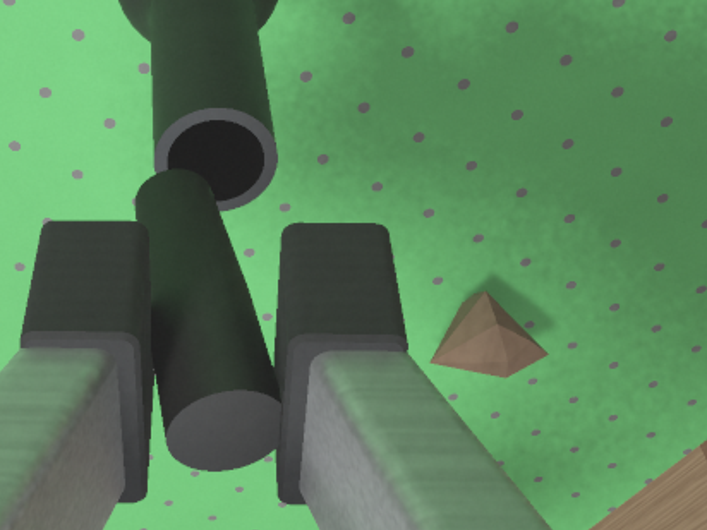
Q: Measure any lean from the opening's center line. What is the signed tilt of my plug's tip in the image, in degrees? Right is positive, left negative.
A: -7°
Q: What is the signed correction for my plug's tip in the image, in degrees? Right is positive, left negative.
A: 7°
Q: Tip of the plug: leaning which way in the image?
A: Left
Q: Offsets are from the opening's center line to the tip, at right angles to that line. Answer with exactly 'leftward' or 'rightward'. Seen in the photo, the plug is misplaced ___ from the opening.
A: leftward
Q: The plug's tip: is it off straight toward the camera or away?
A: Toward, by 3°.
